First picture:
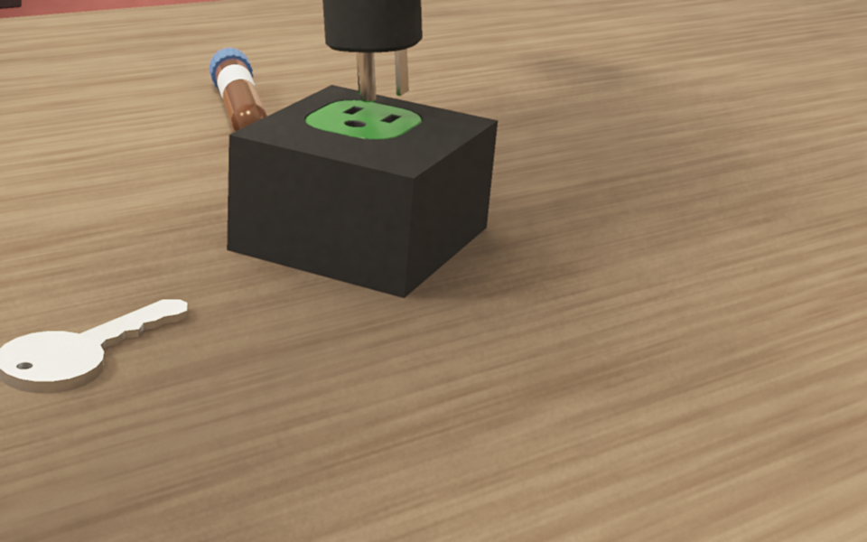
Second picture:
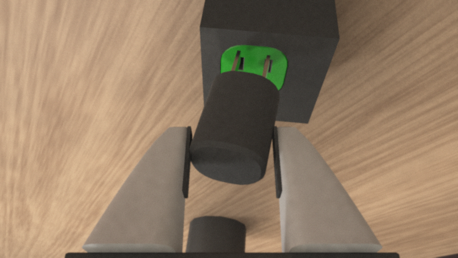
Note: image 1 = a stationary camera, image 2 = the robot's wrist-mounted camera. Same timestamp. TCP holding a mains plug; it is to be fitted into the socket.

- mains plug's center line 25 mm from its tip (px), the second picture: (241, 109)
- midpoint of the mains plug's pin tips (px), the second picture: (253, 66)
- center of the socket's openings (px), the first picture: (364, 118)

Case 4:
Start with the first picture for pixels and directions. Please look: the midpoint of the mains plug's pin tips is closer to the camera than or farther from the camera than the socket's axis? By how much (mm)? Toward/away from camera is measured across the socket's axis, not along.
8.1 mm farther

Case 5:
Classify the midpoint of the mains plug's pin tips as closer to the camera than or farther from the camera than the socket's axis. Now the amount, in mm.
8.1 mm farther
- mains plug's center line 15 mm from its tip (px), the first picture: (374, 47)

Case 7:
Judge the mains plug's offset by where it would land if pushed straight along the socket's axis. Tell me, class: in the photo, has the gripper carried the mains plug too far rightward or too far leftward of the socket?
It has carried it too far rightward.

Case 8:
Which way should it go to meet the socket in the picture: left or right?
Left
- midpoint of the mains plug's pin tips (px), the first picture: (376, 96)
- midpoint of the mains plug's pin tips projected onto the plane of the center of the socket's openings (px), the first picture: (375, 111)

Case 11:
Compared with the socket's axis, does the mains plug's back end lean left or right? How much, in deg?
7° left
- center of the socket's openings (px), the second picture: (253, 72)
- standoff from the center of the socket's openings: 4.5 mm
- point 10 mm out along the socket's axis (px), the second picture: (251, 89)
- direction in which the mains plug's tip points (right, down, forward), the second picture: [0.22, -0.79, 0.57]

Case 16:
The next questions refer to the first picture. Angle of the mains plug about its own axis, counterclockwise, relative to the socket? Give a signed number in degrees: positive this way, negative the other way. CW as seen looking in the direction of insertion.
2
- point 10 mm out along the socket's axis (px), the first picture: (366, 86)
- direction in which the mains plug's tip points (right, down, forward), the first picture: [0.04, 0.94, 0.34]
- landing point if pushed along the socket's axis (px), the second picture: (253, 59)

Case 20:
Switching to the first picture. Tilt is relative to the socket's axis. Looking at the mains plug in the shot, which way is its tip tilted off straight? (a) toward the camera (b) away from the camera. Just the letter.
a
